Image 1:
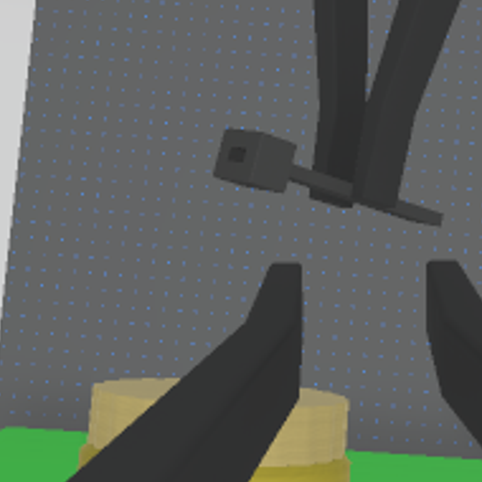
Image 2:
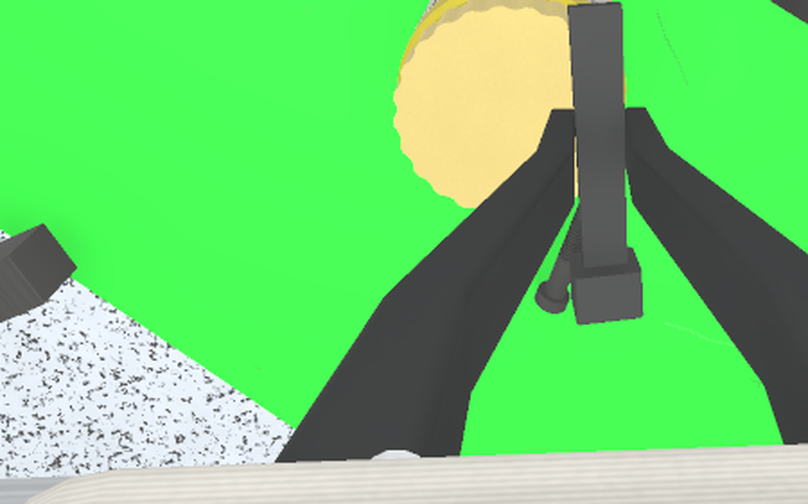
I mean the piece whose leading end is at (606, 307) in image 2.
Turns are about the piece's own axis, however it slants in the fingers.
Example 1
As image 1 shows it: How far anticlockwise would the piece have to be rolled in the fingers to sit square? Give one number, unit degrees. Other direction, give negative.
6
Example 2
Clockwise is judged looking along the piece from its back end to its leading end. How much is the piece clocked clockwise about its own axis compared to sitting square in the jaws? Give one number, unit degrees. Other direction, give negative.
-6
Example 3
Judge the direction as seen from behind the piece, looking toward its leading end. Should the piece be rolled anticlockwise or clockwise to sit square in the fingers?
Clockwise
